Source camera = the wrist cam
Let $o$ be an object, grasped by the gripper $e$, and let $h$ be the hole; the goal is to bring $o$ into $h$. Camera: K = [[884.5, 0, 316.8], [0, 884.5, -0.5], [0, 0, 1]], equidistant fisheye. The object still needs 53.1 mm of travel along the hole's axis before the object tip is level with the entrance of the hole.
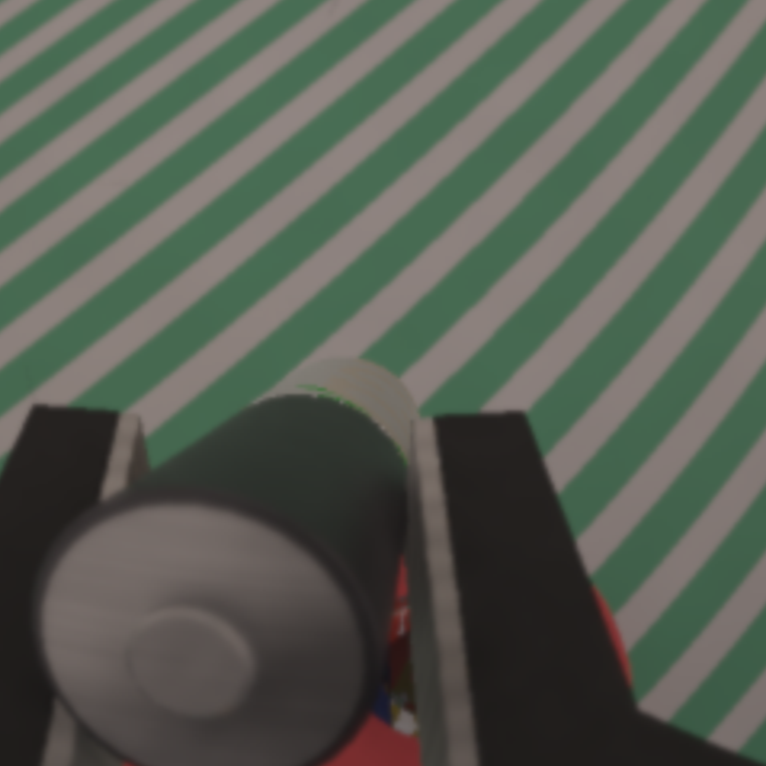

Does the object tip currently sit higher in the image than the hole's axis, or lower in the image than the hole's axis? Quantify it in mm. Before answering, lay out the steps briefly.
Tip at (343, 430), hole at (433, 671)
Gap along the axis ≈ 53.1 mm
Pushed straight in, it lands at (360, 494)
Its miss has a component of 180.4 px up in the image
Scale that way ≈ 6.51 px/mm
Offset = 180.4 / 6.51 = 27.7 mm
Answer: Higher, 27.7 mm
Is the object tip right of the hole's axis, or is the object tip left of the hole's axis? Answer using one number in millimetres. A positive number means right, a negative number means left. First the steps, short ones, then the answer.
Tip at (343, 430), hole at (433, 671)
Gap along the axis ≈ 53.1 mm
Pushed straight in, it lands at (360, 494)
Its miss has a component of 69.3 px left
Scale that way ≈ 7.01 px/mm
Offset = 69.3 / 7.01 = 9.9 mm
Answer: -9.9
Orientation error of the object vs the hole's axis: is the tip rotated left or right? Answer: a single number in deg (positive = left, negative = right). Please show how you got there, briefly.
Tip at (343, 430)
50 mm back along its center line: (195, 654)
If it were straight, that would be at (284, 203)
The difference has a component of 91.7 px left
At about 25.46 px/mm, that's 91.7 / 25.46 = 3.6 mm
Its rear end leans asin(3.6 / 50) = 4° that way, so its tip points right
Answer: -4
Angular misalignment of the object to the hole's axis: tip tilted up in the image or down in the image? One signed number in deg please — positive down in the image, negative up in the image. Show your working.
Tip at (343, 430)
50 mm back along its center line: (195, 654)
If it were straight, that would be at (284, 203)
The difference has a component of 445.7 px down in the image
At about 24.37 px/mm, that's 445.7 / 24.37 = 18.3 mm
Its rear end leans asin(18.3 / 50) = 21° that way, so its tip points up in the image
Answer: -21
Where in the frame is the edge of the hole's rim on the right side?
(486, 668)
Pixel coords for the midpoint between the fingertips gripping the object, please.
(278, 475)
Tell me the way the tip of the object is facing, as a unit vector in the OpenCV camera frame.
[0.14, 0.29, 0.95]
